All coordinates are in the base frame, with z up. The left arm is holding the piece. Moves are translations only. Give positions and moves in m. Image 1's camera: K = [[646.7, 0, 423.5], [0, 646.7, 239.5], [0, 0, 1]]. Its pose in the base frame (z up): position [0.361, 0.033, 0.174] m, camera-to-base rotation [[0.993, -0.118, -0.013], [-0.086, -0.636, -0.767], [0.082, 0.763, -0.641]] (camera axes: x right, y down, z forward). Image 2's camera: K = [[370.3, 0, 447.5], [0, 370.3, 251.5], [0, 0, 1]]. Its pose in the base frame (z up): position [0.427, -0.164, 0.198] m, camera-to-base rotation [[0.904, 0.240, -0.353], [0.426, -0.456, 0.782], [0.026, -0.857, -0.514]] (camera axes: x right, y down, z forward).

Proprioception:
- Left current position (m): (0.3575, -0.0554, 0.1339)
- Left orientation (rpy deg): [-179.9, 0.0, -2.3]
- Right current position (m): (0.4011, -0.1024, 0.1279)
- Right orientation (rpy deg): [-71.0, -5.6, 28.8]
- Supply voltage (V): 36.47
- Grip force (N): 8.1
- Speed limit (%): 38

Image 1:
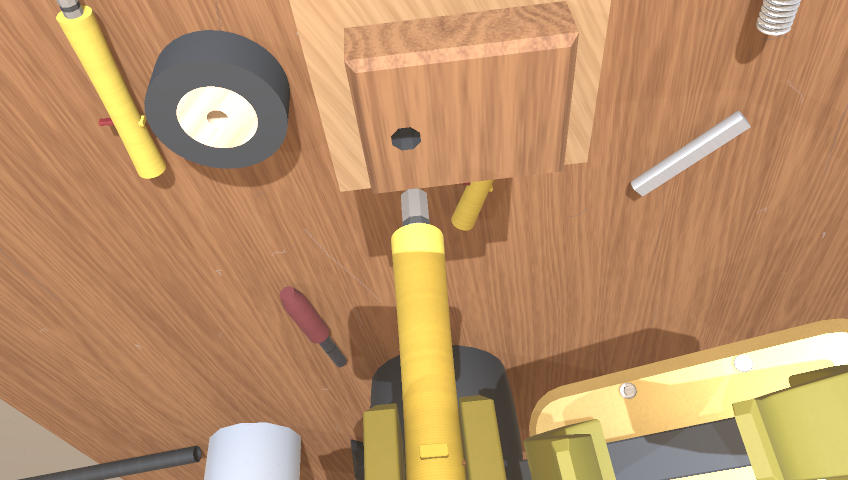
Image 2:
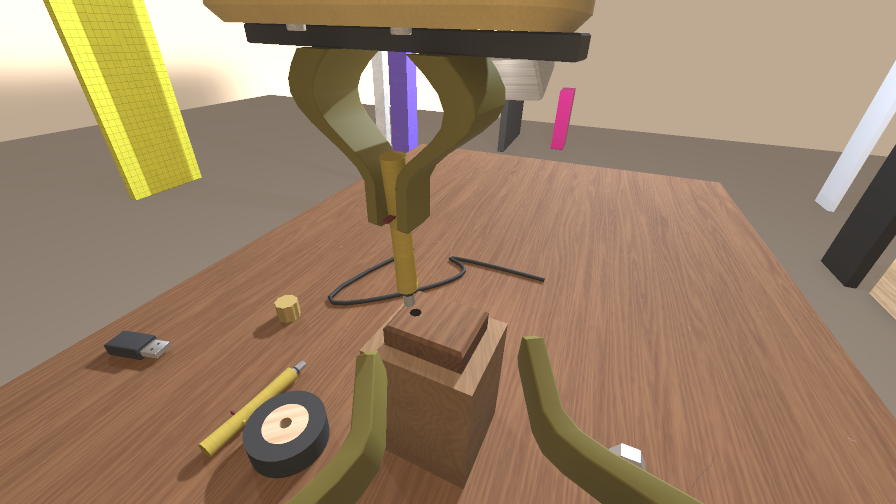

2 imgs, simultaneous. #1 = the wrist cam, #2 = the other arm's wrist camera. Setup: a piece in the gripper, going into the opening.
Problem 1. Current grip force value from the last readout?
8.1 N
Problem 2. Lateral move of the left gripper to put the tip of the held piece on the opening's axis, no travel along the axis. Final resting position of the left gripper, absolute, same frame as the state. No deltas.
(0.3573, -0.0497, 0.1339)
